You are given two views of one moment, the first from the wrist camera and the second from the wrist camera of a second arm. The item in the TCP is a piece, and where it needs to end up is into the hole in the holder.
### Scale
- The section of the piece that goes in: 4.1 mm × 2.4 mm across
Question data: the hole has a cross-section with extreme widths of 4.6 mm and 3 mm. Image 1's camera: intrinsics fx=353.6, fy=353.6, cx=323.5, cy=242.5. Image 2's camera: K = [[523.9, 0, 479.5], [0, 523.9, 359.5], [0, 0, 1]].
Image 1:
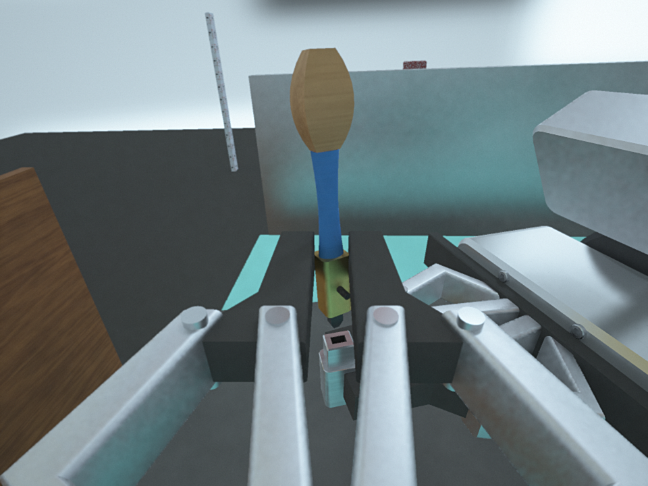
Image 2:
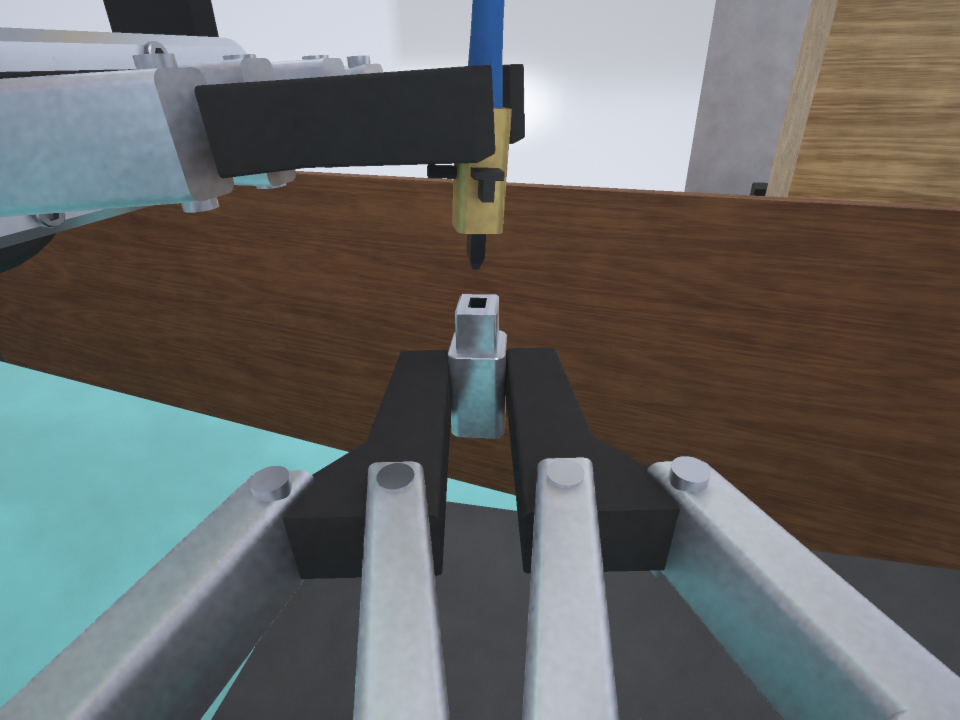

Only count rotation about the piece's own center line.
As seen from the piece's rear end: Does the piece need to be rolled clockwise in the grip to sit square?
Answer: yes
